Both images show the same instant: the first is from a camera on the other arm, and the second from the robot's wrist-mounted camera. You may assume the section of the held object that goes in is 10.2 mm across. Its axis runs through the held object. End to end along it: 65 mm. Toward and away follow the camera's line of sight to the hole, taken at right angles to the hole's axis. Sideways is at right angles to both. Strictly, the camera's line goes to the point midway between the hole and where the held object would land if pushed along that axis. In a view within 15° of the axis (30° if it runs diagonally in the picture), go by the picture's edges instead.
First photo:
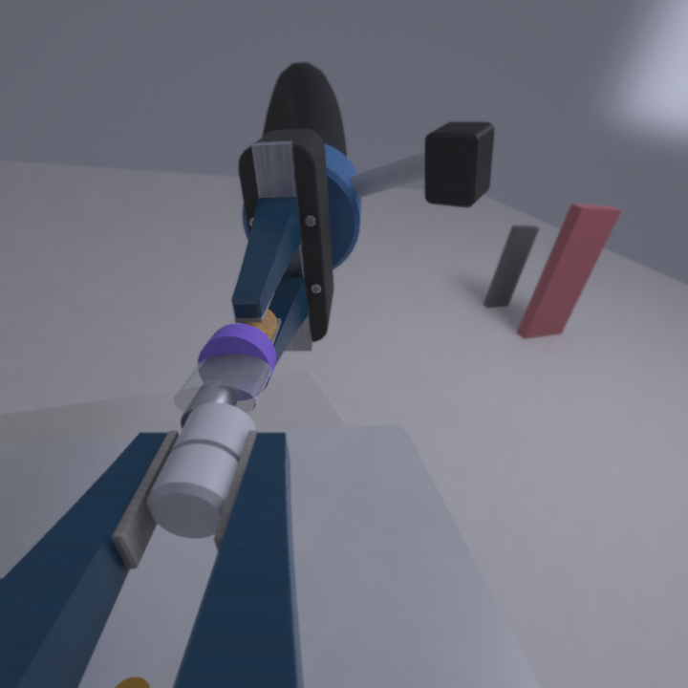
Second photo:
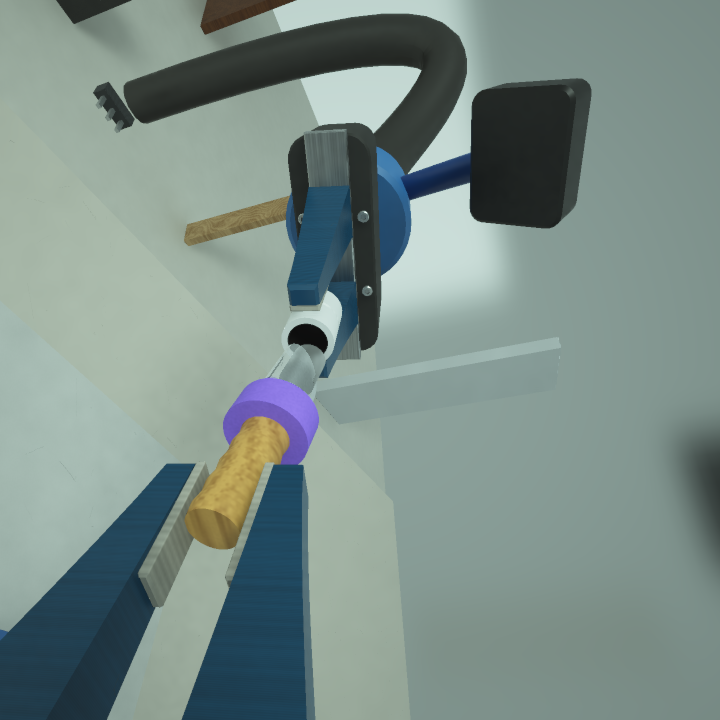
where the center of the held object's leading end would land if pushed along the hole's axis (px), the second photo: (310, 356)
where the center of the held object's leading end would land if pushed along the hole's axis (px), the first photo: (199, 428)
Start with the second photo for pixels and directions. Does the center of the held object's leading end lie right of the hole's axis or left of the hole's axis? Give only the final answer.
right
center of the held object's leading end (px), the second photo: (309, 358)
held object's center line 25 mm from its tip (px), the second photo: (282, 406)
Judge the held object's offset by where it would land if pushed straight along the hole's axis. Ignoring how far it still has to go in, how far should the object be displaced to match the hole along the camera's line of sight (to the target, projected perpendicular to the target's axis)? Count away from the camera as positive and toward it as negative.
-5 mm
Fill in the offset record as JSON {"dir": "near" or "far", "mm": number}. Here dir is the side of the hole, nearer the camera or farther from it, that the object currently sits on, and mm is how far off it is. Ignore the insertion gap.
{"dir": "far", "mm": 5}
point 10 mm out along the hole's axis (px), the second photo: (301, 358)
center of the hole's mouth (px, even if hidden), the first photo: (222, 429)
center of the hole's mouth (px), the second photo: (307, 341)
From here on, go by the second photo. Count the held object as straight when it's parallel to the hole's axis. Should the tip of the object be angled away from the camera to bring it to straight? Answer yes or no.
yes
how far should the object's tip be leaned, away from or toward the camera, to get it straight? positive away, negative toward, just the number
+3°
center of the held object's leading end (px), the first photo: (200, 426)
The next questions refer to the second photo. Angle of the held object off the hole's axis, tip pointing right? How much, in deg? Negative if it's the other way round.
7
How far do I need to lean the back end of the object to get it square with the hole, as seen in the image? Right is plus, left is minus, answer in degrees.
7°
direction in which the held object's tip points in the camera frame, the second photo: [0.20, -0.51, 0.84]
